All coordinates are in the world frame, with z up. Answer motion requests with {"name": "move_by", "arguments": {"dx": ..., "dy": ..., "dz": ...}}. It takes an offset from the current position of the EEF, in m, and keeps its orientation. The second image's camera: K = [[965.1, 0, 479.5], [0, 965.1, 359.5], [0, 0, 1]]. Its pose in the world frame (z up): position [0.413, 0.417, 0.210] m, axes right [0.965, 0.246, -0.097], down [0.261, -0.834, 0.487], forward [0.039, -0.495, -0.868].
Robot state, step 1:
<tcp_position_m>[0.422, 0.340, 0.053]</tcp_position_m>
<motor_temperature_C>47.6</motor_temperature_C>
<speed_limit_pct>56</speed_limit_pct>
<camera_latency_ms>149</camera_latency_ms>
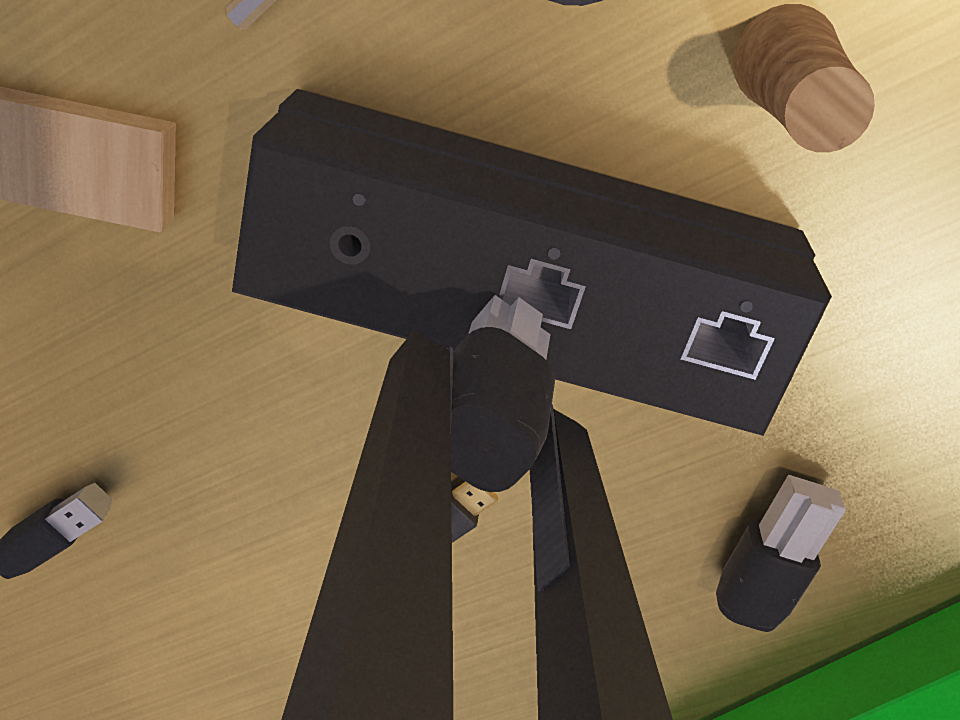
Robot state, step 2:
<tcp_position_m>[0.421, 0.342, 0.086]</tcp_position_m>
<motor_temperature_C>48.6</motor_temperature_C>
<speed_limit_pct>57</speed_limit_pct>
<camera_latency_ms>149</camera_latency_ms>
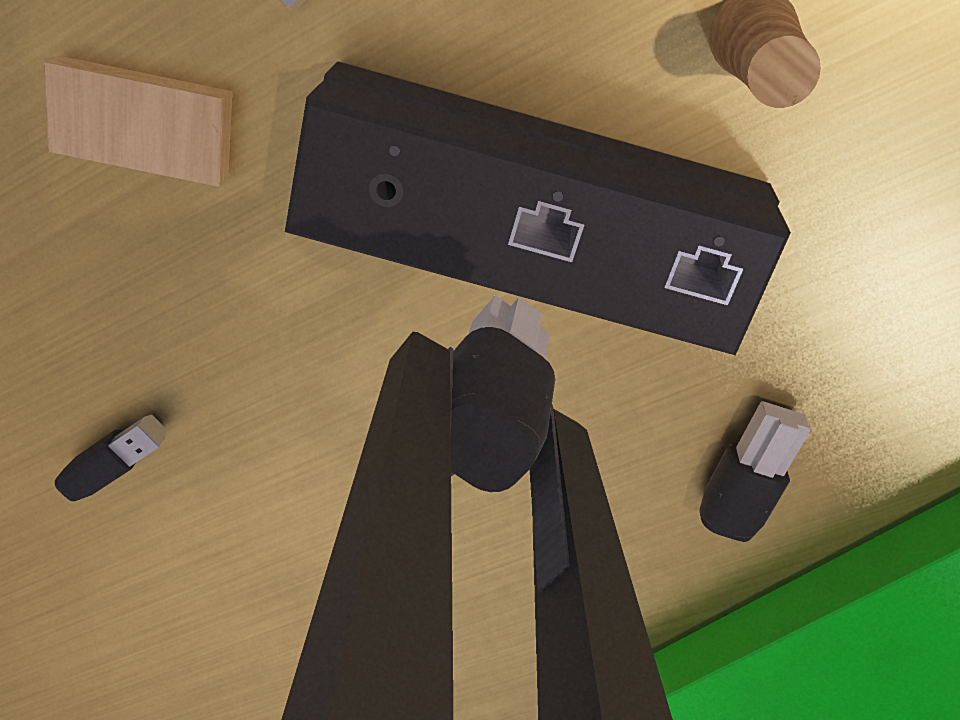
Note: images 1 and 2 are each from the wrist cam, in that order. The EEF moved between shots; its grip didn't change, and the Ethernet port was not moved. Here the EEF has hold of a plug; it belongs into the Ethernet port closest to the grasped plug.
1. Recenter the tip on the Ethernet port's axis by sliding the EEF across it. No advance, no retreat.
{"name": "move_by", "arguments": {"dx": 0.004, "dy": 0.004, "dz": 0.000}}
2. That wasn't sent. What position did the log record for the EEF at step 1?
[0.422, 0.340, 0.053]
